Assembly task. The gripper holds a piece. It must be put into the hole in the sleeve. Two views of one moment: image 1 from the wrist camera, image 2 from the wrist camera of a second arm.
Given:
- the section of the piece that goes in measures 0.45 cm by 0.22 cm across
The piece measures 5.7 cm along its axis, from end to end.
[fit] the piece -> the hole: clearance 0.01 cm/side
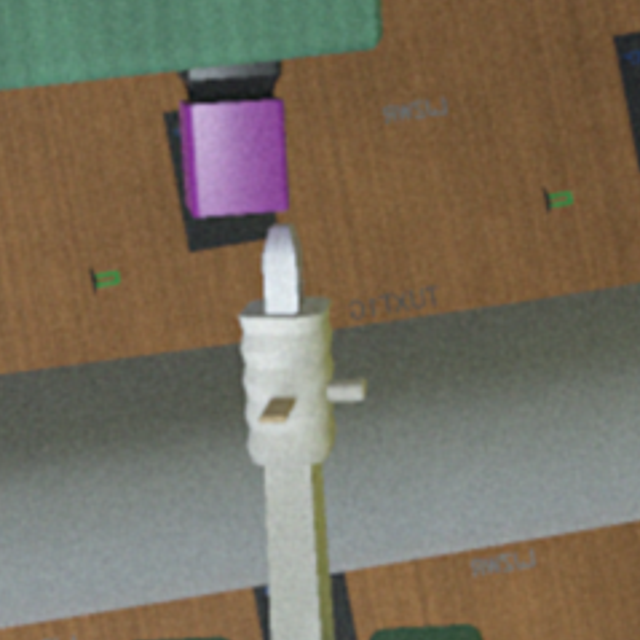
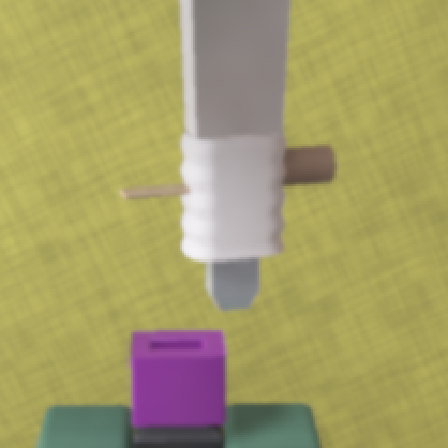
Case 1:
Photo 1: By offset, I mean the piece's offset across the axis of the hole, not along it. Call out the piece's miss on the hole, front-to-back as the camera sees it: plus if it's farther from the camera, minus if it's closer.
+5.6 mm

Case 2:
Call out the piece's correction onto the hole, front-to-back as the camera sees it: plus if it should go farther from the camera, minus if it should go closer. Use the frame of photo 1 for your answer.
-5.6 mm

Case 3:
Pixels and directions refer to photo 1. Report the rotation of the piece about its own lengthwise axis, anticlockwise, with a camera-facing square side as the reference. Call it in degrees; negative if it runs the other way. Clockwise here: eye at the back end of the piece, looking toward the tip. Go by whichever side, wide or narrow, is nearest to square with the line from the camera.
8

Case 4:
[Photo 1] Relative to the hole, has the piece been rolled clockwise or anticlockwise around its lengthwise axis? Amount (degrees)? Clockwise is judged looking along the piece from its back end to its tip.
anticlockwise, 14°

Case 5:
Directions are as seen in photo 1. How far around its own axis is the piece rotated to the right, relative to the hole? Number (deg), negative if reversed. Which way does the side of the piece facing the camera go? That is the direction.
-14

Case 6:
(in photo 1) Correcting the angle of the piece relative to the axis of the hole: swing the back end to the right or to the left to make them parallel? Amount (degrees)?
0°
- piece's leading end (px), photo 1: [281, 225]
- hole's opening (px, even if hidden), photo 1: [236, 206]
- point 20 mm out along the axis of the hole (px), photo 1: [254, 489]
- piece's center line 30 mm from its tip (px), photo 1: [302, 616]
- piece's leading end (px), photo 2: [232, 307]
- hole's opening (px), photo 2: [177, 343]
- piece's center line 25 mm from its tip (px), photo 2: [234, 34]
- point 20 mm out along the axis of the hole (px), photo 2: [175, 127]
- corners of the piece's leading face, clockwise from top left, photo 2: [216, 306], [243, 303], [247, 308], [220, 311]
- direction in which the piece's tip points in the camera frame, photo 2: [0.01, 0.90, 0.43]
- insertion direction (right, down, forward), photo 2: [0.01, 0.90, 0.43]
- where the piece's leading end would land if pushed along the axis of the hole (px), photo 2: [232, 327]
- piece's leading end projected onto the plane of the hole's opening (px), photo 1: [279, 195]
